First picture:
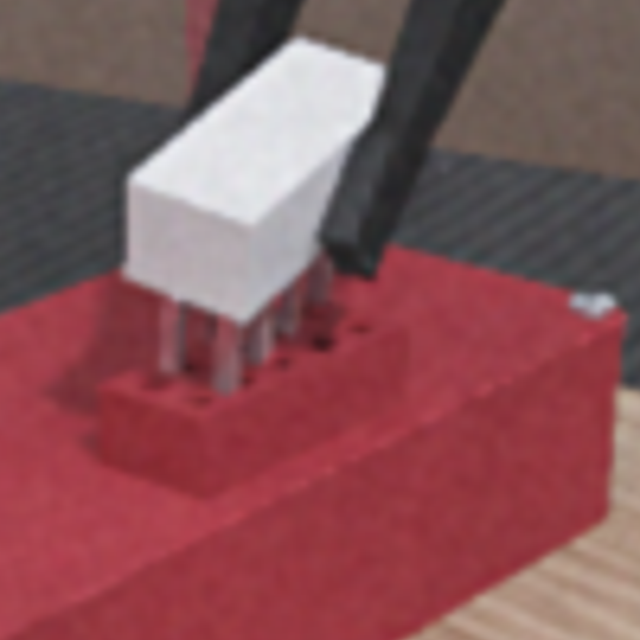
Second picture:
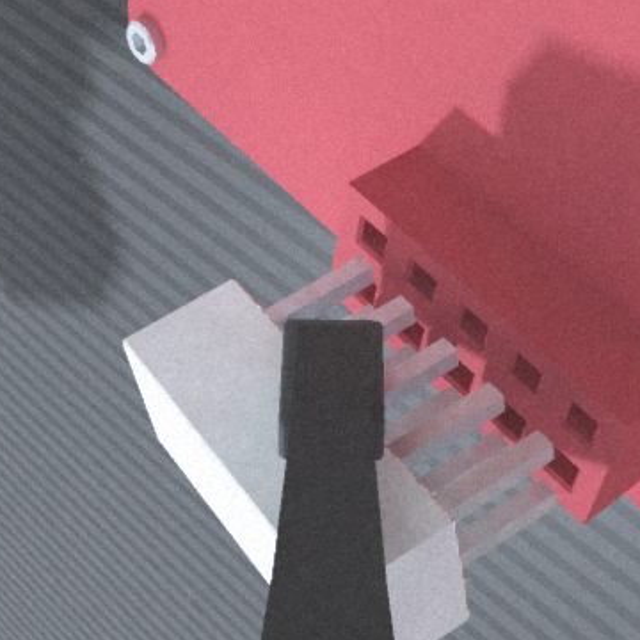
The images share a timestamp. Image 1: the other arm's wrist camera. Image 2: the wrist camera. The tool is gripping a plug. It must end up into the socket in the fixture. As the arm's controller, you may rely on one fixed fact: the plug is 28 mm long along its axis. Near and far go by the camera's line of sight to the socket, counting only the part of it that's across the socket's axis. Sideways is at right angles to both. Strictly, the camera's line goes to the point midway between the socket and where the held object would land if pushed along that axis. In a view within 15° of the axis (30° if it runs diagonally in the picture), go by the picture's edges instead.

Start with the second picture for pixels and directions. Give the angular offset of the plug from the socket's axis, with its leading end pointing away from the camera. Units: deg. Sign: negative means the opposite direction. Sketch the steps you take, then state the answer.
If it were straight, the plug would be seen about 57° from end-on
It's seen about 71° from end-on
Its rear end leans 71 - 57 = 14° further from the camera, so its leading end points nearer to the camera
So: -14
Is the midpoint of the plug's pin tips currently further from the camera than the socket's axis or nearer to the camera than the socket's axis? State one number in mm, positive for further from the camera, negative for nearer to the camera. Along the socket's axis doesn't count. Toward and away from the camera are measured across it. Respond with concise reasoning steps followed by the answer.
The second picture: leading end at (454, 375), socket at (464, 352)
The first picture: leading end at (261, 318), socket at (257, 353)
Let g be the gap along the axis, d the offset away from the second picture's camera, and s the offset downward in the second picture
s ≈ 1.6 mm
In the second picture it looks 2.2 mm out along the axis: 0.83 g + 0.56 d = 2.2
In the first picture it looks 4.6 mm out along the axis: 0.93 g - 0.33 d + 0.15 s = 4.6
Solving: g = 4.0 mm, d = -2.0 mm
So: -2.0
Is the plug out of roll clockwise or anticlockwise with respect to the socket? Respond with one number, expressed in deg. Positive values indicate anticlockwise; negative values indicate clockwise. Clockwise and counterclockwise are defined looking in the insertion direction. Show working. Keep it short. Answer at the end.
Across its leading end, its midline runs from (366, 287) to (555, 476)
Matched to the socket, that would run from (364, 269) to (554, 492)
So it's rolled about 11° anticlockwise
So: +11
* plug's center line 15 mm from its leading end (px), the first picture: (268, 217)
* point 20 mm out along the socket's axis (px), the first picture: (255, 203)
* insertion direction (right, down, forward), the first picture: [0.02, 0.84, 0.54]
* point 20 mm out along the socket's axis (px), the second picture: (328, 440)
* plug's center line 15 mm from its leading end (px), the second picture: (338, 446)
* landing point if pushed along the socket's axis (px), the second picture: (480, 358)
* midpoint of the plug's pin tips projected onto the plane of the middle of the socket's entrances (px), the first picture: (261, 346)
